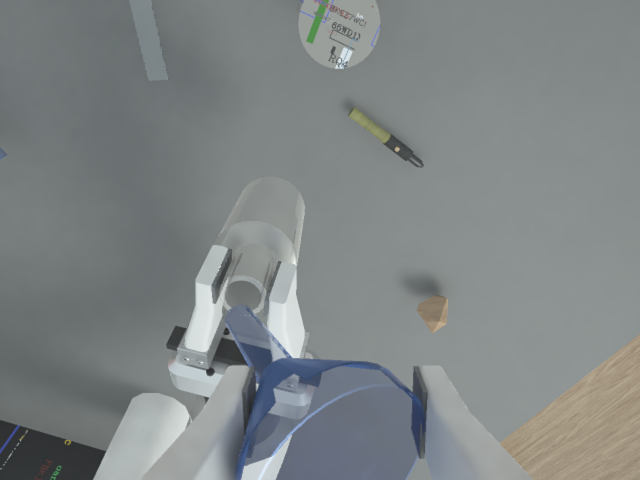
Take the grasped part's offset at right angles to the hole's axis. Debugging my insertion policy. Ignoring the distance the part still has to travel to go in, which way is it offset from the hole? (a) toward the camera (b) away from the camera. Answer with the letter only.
b

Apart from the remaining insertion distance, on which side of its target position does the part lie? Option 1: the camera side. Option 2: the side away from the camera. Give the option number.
2

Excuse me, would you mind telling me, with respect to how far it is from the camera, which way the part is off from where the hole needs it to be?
Too far from the camera

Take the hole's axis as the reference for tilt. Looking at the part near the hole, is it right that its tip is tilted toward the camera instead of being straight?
No

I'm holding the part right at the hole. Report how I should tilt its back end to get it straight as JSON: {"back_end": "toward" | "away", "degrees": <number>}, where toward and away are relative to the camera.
{"back_end": "away", "degrees": 14}

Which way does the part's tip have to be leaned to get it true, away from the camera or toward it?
Toward

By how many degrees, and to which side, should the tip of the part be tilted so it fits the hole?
28° to the right

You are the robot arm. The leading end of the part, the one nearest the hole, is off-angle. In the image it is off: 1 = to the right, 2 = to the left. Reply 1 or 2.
2

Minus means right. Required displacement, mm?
1 mm
